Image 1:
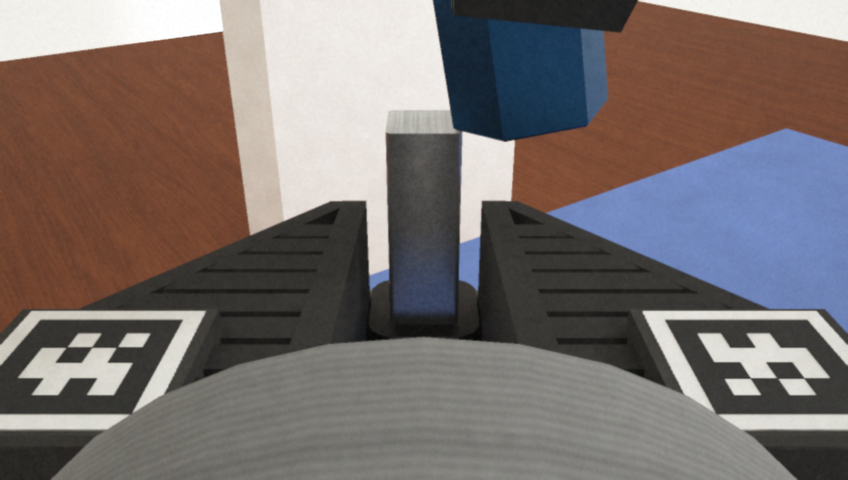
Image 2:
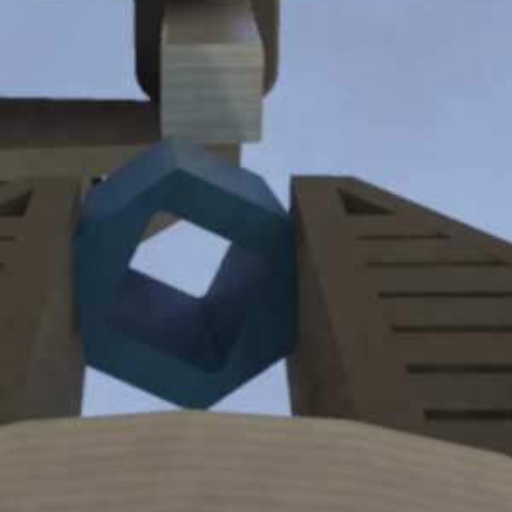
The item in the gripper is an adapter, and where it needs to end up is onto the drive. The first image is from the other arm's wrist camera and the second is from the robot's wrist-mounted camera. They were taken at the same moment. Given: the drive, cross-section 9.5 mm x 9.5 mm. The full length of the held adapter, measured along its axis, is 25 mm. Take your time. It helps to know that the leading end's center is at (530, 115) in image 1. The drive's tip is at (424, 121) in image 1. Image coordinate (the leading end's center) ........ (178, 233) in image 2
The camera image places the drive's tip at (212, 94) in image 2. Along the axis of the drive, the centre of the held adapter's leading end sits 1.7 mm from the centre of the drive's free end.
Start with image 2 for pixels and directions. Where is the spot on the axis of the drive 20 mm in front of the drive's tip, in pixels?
(217, 156)
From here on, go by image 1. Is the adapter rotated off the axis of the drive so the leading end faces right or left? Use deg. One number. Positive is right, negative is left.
10
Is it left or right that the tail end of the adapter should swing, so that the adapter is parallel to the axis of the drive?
Right
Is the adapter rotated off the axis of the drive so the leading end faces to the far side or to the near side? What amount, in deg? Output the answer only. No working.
1° to the near side
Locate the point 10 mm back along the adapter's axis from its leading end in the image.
(521, 33)
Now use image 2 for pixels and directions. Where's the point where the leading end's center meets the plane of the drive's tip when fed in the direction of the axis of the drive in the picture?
(178, 226)
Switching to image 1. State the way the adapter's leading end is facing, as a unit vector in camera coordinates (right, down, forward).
[0.17, 0.89, 0.42]
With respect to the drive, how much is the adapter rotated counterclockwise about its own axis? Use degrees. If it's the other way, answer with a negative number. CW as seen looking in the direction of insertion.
-26
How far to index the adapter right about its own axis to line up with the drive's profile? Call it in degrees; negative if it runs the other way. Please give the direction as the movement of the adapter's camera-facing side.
26
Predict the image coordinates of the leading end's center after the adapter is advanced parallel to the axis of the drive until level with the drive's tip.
(529, 129)
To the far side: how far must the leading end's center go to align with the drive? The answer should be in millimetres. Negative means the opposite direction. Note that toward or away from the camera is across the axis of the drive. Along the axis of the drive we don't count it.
2
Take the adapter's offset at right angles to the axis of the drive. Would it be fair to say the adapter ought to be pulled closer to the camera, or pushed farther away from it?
pushed
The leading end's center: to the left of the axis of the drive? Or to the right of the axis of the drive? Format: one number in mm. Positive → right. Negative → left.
13
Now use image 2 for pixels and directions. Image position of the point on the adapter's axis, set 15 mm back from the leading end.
(183, 265)
